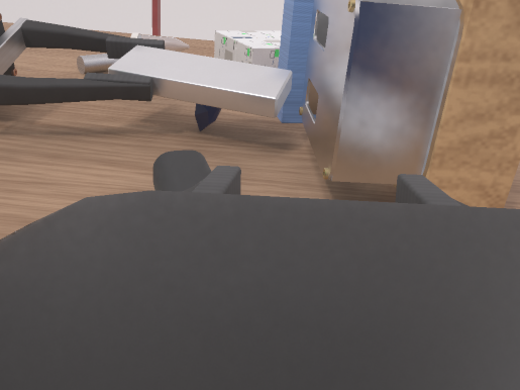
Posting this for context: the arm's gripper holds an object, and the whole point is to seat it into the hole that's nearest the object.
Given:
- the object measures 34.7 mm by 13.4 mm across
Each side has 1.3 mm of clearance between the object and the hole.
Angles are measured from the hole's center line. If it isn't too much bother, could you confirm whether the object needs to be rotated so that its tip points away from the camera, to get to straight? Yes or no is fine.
Yes
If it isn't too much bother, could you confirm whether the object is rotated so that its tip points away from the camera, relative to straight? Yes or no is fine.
No
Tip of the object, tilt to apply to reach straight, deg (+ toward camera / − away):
-18°
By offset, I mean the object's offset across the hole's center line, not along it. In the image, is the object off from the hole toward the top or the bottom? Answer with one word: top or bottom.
top
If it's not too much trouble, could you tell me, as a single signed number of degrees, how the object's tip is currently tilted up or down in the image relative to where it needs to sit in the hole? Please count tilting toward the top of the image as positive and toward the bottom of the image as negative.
-6°
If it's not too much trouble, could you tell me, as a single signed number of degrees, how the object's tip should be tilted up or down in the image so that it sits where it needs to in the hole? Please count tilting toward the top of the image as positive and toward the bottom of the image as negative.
+6°
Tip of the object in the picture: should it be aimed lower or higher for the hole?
higher
